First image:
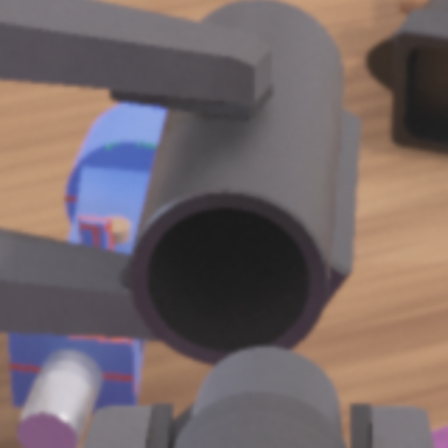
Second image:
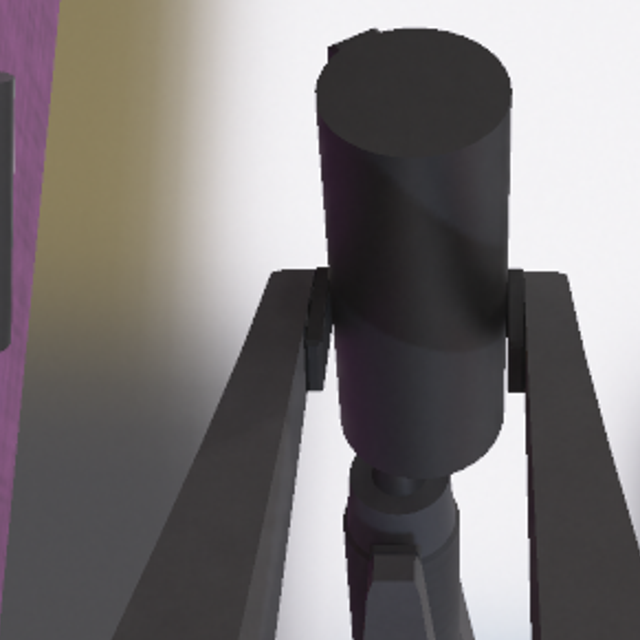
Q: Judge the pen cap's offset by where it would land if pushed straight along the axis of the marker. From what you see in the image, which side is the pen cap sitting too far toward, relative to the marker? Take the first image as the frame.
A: The left
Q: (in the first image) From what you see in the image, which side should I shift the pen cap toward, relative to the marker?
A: The right
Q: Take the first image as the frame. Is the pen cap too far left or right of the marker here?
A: left
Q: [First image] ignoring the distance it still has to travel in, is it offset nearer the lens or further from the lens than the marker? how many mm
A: nearer the lens, 3 mm
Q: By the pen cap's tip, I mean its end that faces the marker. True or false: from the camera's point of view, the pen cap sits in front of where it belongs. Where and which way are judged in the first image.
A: True
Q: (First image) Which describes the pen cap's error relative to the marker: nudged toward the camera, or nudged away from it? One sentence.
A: It's nudged toward the camera.
